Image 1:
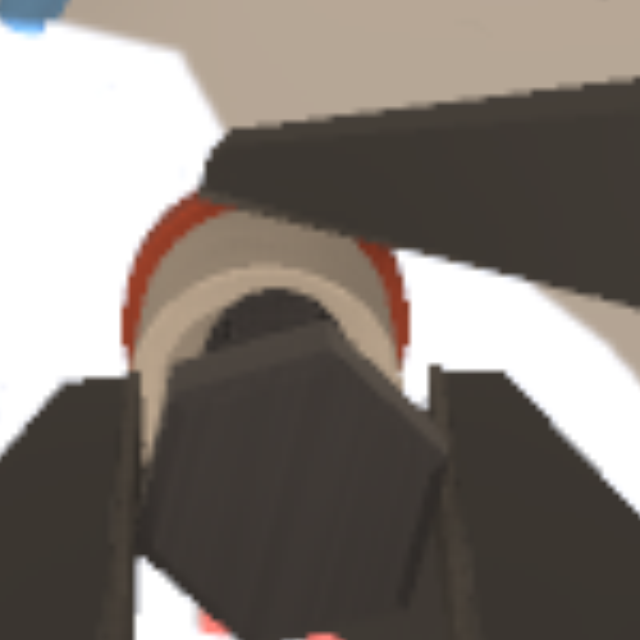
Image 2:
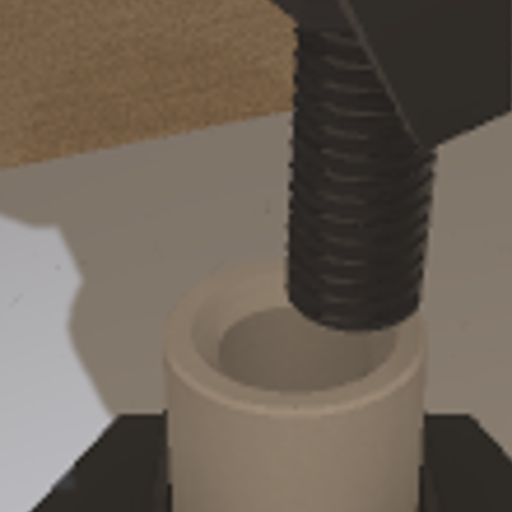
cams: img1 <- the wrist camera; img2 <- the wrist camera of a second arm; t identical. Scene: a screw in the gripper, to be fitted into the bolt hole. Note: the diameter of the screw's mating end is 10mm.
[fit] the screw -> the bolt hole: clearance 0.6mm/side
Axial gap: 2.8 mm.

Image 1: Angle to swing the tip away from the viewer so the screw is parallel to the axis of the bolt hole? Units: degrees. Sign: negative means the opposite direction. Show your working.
If it were straight, the screw would be seen about 17° from end-on
It's seen about 15° from end-on
Its tail end leans 17 - 15 = 2° toward the viewer, so its tip points away from the viewer
Final answer: -2

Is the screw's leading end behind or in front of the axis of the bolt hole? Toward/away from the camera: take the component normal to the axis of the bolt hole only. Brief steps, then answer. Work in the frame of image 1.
Image 1: tip at x=275, y=356, bolt hole at x=265, y=401
Image 2: tip at x=353, y=294, bolt hole at x=294, y=329
Let g be the gap along the axis, d the offset away from image 1's camera, and s the offset to the right in image 1
s ≈ 0.7 mm
In image 1 it looks -3.0 mm out along the axis: 0.31 g + 0.95 d - 0.01 s = -3.0
In image 2 it looks 2.5 mm out along the axis: 0.81 g - 0.14 d - 0.57 s = 2.5
Solving: g = 2.9 mm, d = -4.1 mm
Final answer: in front

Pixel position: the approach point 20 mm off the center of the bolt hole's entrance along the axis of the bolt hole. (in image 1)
x=265, y=504

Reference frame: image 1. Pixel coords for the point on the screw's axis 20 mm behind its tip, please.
x=284, y=445

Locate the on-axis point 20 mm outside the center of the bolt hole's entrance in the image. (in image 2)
x=294, y=76

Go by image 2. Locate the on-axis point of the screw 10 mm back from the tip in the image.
x=362, y=172

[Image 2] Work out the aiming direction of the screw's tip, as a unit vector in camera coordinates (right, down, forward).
[-0.04, 0.77, 0.63]

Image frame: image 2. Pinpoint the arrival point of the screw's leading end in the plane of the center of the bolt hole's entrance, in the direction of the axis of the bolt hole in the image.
x=352, y=326

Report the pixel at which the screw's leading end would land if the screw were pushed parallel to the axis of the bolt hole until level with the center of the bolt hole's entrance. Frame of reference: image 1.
x=275, y=344

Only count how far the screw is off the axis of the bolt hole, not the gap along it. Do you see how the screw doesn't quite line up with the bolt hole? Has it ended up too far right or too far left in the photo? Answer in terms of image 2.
It's ended up too far right.
